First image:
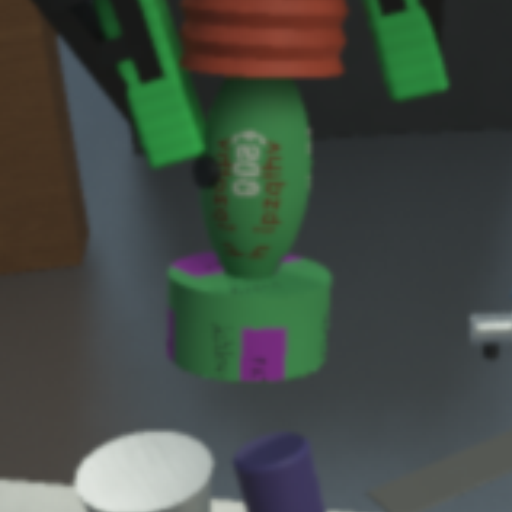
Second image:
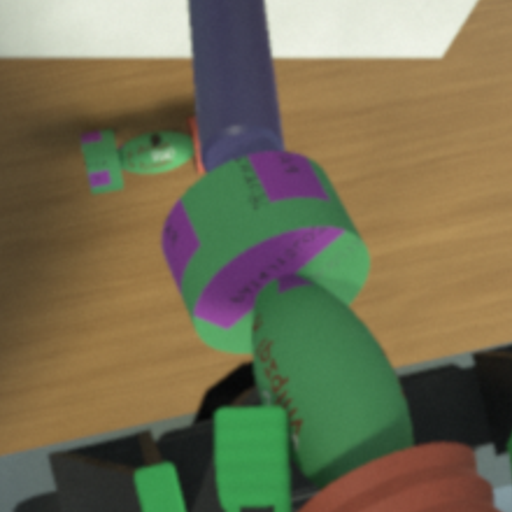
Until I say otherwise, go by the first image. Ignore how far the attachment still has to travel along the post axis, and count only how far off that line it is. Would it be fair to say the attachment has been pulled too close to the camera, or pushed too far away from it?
pushed
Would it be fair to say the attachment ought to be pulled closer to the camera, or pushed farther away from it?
pulled
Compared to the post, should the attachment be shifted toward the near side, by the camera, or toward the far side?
Toward the near side, 4 mm.
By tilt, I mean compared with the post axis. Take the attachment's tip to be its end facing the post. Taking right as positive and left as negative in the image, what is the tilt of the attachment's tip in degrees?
-16°
